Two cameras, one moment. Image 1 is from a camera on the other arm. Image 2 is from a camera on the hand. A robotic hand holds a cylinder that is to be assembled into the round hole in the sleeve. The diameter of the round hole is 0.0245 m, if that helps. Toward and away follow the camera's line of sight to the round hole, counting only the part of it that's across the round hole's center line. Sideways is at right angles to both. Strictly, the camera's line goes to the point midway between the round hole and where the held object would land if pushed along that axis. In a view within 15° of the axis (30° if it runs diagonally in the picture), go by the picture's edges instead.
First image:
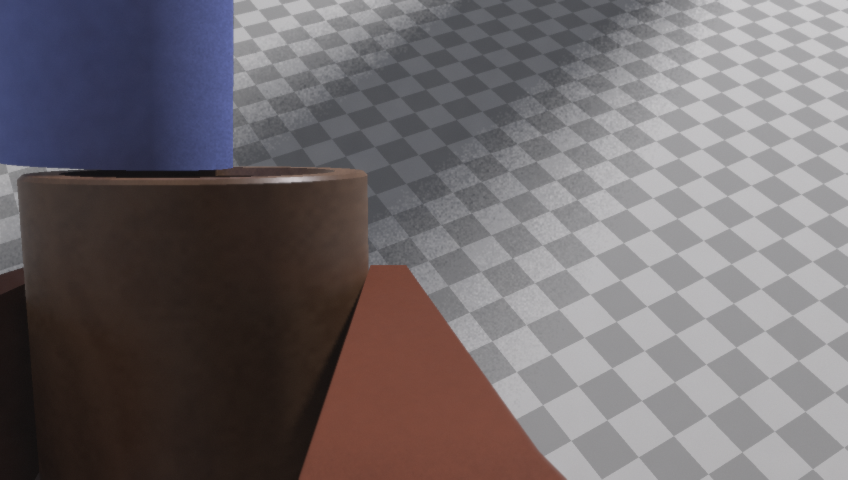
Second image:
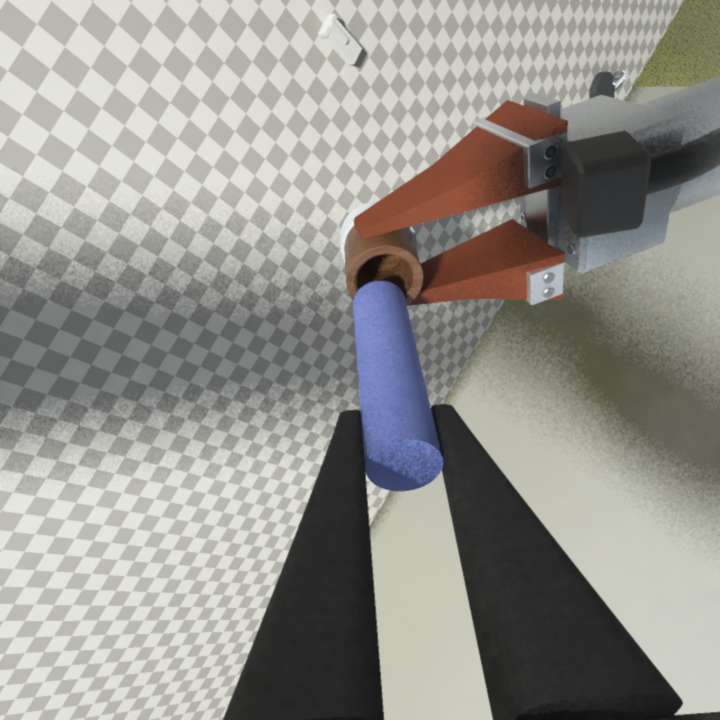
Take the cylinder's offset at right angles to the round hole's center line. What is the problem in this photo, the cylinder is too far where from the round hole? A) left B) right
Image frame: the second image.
A
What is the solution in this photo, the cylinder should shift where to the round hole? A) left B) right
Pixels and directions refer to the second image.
B
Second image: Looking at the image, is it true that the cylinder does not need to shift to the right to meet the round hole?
No
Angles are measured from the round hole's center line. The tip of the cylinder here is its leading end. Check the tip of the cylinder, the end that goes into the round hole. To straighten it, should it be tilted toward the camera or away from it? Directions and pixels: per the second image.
Toward the camera
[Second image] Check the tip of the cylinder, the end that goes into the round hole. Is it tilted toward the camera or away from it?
Away from it
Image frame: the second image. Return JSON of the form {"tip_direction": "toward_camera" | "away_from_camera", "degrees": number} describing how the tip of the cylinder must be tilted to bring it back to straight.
{"tip_direction": "toward_camera", "degrees": 2}
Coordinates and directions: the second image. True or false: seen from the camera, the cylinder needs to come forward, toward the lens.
True
